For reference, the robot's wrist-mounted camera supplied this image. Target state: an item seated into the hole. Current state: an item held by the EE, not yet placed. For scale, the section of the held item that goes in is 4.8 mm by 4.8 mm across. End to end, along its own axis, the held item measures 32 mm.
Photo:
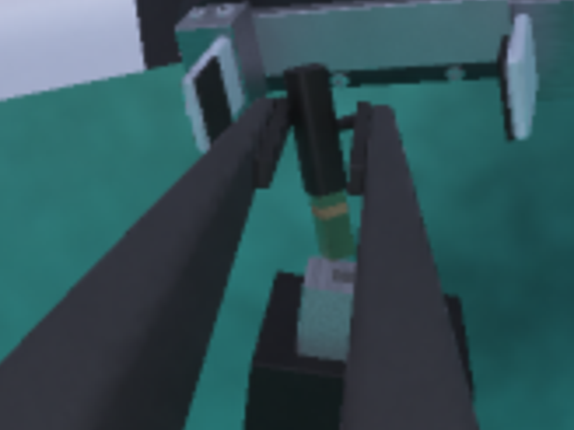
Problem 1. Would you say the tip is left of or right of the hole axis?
Left

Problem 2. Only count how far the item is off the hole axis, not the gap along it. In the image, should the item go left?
No

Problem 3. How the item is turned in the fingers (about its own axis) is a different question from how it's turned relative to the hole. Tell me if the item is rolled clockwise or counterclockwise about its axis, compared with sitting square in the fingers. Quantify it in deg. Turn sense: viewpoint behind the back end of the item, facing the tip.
Unclear from this view: somewhere between 6° counterclockwise and 62° counterclockwise. I'd look again from closer, or from another side.

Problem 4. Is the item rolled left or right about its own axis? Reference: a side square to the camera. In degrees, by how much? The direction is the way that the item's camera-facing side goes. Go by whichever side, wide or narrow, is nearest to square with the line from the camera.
Hard to tell from this view: probably between 8° left and 49° right. I'd look again from closer, or from another side.

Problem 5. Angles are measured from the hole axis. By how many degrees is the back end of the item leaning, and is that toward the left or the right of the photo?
17°, toward the left.

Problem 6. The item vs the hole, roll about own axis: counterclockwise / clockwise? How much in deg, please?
Can't tell exactly from this view: probably between 8° clockwise and 49° counterclockwise. I'd look again from closer, or from another side.
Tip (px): [337, 254]
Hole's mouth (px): [347, 276]
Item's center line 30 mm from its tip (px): [306, 79]
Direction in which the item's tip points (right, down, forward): [0.16, 0.97, 0.20]
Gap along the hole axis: 4.6 mm
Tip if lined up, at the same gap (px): [350, 251]
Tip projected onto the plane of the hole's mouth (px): [334, 280]
